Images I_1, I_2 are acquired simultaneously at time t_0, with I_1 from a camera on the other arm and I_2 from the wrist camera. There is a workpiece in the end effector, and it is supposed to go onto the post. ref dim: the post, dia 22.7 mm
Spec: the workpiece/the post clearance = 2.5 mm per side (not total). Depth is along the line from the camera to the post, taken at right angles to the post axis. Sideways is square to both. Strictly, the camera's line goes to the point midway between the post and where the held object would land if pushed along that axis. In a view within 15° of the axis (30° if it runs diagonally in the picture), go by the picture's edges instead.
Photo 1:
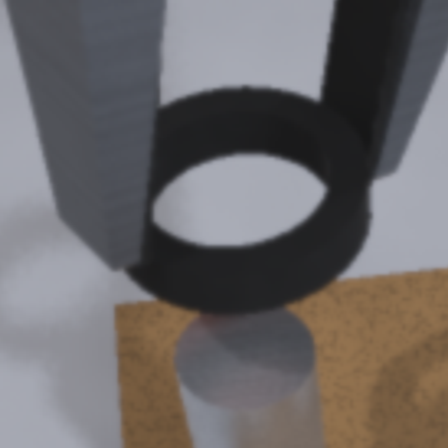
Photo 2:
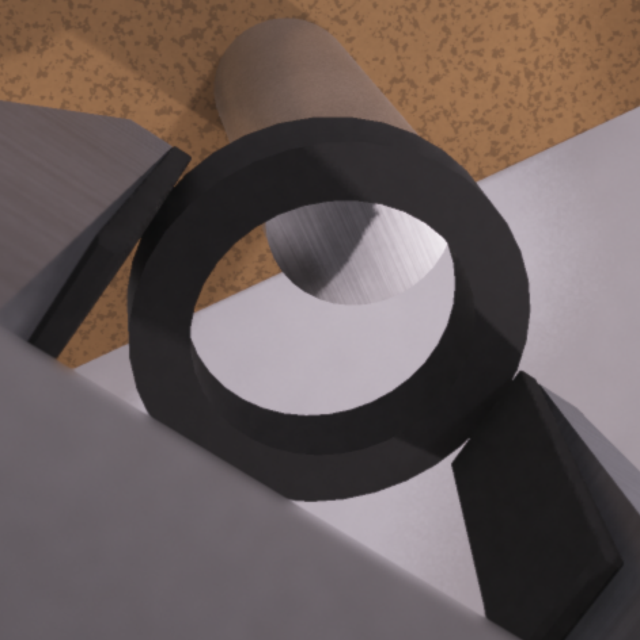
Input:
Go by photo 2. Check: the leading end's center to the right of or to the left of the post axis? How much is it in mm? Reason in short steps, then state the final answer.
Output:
Leading end at (322, 298), post at (361, 217)
Gap along the axis ≈ 19.5 mm
Pushed straight on, it lands at (292, 229)
Its miss has a component of 67.0 px to the left
Scale that way ≈ 8.57 px/mm
Offset = 67.0 / 8.57 = 7.8 mm
So: left, 7.8 mm
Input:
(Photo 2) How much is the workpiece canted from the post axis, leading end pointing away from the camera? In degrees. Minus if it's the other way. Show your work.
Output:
If it were straight, the workpiece would be seen about 27° from end-on
It's seen about 28° from end-on
Its tail end leans 28 - 27 = 1° further from the camera, so its leading end points nearer to the camera
So: -1
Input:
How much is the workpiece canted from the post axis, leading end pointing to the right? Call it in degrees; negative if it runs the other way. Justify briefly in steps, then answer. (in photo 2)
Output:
Leading end at (322, 298)
10 mm back along its center line: (340, 345)
If it were straight, that would be at (342, 342)
The difference has a component of 3.2 px to the left
At about 10.59 px/mm, that's 3.2 / 10.59 = 0.3 mm
Its tail end leans asin(0.3 / 10) = 2° that way, so its leading end points to the right
So: 2
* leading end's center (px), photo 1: (241, 219)
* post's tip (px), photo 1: (244, 353)
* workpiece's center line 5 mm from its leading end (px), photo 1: (236, 191)
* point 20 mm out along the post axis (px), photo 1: (229, 258)
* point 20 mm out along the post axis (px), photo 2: (402, 286)
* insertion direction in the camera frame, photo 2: [-0.22, -0.39, 0.90]
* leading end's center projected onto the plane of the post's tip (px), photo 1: (255, 314)
